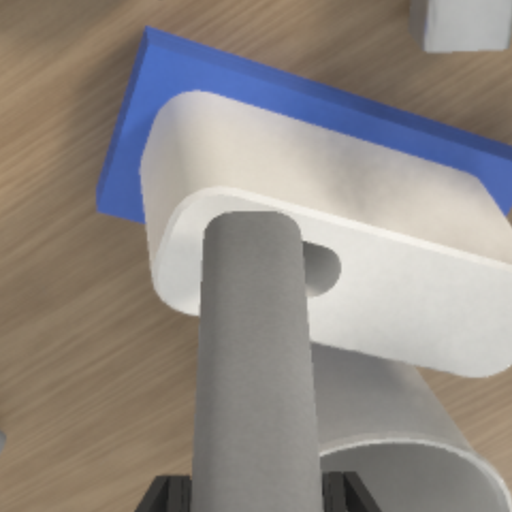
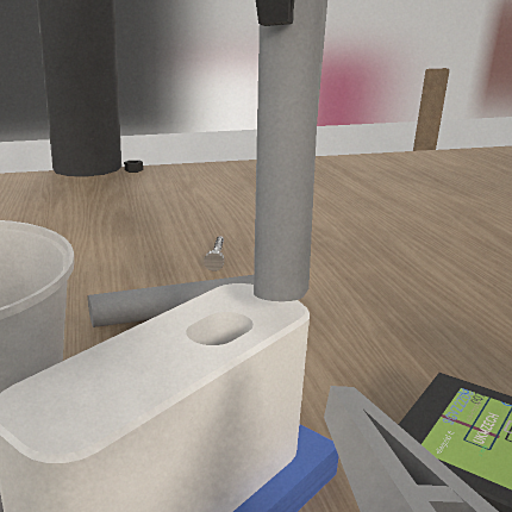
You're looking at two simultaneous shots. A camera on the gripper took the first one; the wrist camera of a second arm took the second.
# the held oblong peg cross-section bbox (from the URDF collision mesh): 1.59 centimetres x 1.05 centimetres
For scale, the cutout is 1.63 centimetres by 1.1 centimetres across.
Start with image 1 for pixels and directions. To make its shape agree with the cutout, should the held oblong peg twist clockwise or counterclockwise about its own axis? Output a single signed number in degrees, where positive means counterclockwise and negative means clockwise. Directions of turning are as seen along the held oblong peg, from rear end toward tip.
-22
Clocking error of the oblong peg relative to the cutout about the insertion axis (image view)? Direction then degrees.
CCW 22 deg
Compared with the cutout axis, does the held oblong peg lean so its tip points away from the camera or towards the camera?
towards
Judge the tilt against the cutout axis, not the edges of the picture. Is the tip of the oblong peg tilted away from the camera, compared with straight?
No
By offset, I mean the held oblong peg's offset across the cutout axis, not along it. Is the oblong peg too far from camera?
No
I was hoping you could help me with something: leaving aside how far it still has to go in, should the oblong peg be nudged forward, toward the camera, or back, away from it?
back
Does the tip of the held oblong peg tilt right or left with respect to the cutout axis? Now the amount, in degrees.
right, 8°
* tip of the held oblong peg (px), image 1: (252, 238)
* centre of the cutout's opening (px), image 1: (296, 268)
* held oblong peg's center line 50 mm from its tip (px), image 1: (256, 471)
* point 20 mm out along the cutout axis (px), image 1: (318, 336)
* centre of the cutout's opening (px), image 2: (219, 327)
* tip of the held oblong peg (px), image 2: (281, 290)
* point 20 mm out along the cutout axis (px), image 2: (221, 241)
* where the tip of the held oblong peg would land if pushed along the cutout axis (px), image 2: (279, 319)
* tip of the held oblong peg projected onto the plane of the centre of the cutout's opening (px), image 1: (246, 217)
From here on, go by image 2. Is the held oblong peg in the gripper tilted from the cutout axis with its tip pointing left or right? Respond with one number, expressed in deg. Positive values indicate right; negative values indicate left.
1
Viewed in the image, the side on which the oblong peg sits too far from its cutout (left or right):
Right
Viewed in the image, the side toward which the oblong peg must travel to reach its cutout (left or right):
Left
